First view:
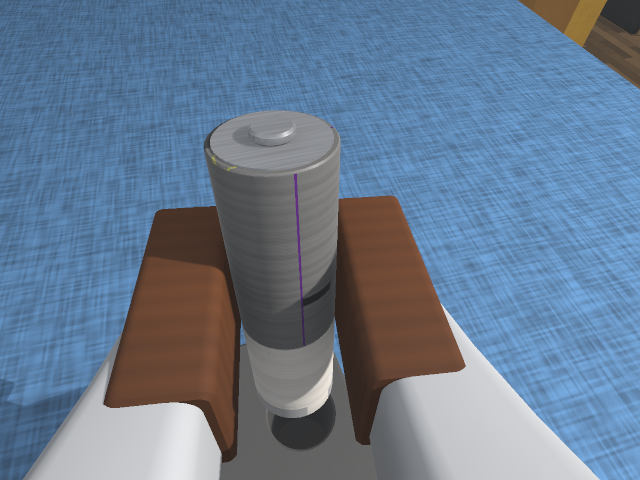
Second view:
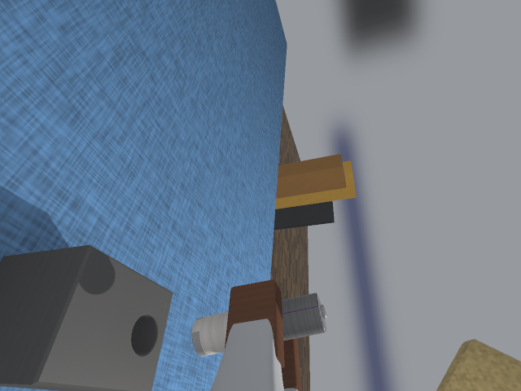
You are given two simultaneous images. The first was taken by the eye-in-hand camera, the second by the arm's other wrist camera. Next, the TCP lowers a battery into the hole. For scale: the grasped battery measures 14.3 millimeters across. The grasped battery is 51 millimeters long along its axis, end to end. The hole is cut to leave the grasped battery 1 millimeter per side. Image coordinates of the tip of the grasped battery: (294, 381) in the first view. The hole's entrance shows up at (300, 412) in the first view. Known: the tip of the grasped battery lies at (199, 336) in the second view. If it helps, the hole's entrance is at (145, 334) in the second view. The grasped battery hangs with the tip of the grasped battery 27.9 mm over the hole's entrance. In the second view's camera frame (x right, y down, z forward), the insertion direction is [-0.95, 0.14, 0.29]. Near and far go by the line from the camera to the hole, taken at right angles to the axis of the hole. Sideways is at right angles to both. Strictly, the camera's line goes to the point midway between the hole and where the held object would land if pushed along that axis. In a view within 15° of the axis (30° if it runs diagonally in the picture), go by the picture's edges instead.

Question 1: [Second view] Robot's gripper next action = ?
Tilt the battery's tail end 9 degrees down in the image and 4 degrees toward the camera, pivoting on its tip. Shift the battery 1.4 mm up in the image and 1.9 mm away from the camera. Then push it straight in.
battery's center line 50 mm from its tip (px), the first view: (272, 136)
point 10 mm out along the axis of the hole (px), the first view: (300, 399)
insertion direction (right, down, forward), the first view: [-0.03, 0.62, 0.78]
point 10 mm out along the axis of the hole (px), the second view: (165, 333)
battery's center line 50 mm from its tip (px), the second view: (321, 311)
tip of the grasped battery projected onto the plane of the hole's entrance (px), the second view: (142, 338)
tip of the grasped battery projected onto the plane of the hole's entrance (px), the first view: (297, 422)
